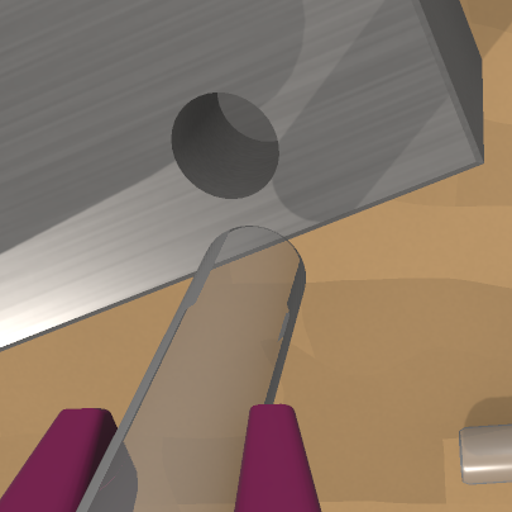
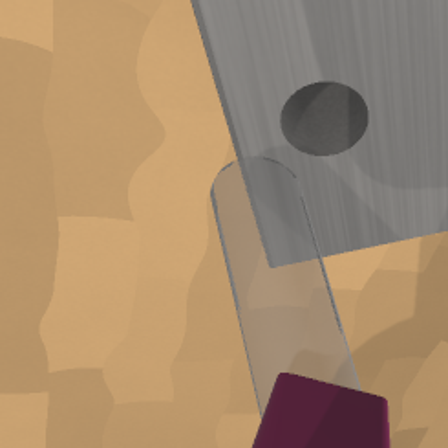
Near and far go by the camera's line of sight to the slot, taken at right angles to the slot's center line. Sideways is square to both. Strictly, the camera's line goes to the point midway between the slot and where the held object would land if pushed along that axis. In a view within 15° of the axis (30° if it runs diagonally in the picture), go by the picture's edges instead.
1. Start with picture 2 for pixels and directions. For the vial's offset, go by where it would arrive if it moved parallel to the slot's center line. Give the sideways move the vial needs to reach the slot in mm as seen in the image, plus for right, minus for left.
+9.4 mm

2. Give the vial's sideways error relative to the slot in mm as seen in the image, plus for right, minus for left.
-9.4 mm

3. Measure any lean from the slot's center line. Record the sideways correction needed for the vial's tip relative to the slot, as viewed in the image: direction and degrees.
Left, 1.6°

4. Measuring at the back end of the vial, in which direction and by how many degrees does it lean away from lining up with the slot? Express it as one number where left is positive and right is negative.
+1.6°

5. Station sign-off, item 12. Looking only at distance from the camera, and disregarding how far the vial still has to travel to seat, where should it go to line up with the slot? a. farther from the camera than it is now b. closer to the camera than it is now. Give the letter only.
a

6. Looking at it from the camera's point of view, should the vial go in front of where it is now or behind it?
behind
